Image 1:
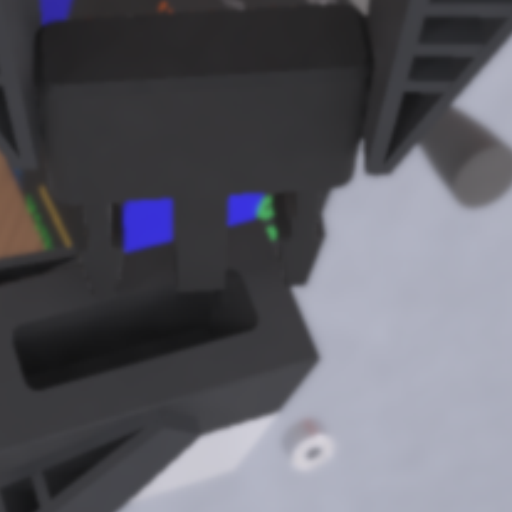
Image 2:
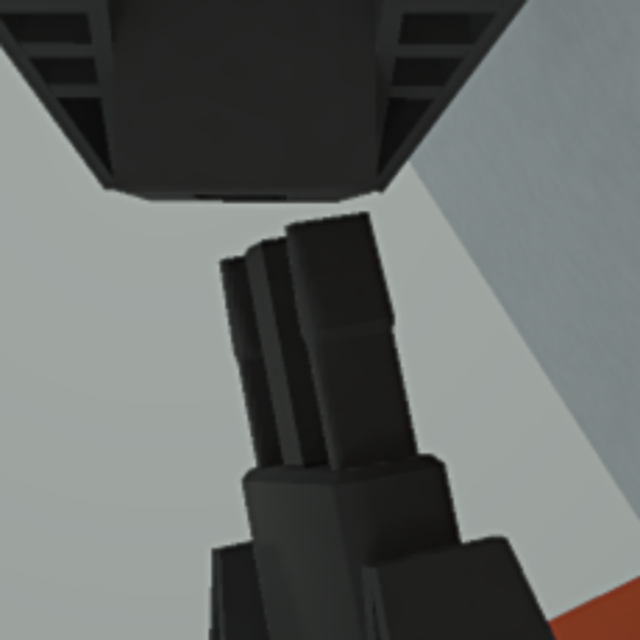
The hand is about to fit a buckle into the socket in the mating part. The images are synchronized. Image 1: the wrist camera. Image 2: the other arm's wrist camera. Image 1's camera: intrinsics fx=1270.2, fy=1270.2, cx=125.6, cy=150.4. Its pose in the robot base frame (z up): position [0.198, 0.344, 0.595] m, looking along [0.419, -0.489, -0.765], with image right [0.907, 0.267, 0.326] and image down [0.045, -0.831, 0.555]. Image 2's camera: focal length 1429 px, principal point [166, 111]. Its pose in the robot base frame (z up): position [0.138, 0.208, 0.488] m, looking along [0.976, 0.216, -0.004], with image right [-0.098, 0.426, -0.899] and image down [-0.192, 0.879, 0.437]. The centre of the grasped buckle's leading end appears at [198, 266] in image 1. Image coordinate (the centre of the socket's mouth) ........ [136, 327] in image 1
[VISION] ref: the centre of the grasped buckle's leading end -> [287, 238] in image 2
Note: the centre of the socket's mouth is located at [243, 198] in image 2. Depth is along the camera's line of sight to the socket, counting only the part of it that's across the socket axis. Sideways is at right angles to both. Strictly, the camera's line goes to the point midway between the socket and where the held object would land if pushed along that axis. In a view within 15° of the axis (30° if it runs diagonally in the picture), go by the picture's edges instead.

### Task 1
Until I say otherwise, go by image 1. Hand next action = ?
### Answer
Swing the buckle's back end 12° to the right and 4° nearer to the camera, pivoting on its leading end. Twist it 16° anticlockwise, as seen from its back end. Shift the buckle 4.2 mm to the left and 9.4 mm nearer to the camera. Then push it straight in.
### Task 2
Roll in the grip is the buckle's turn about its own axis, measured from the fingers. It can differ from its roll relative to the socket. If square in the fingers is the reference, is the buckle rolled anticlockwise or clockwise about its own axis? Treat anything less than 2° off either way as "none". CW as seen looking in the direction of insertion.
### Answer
anticlockwise
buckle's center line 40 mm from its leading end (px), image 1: [201, 59]
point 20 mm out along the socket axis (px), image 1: [160, 265]
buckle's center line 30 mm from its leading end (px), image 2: [347, 544]
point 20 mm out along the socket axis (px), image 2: [242, 413]
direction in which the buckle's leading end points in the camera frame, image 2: [-0.17, -0.96, 0.20]
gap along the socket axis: 3.8 mm
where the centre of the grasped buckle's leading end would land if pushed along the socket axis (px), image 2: [287, 200]
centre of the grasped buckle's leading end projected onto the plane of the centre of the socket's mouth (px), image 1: [193, 278]
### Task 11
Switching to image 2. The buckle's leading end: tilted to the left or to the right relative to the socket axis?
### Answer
left
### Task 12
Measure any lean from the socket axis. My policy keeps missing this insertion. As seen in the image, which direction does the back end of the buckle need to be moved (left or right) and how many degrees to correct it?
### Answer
Left, 11 degrees
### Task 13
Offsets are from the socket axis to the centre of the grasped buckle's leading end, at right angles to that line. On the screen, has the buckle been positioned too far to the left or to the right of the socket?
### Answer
It has been positioned too far to the right.
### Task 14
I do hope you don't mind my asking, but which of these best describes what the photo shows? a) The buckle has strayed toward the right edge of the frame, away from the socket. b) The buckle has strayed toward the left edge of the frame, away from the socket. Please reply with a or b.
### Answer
a
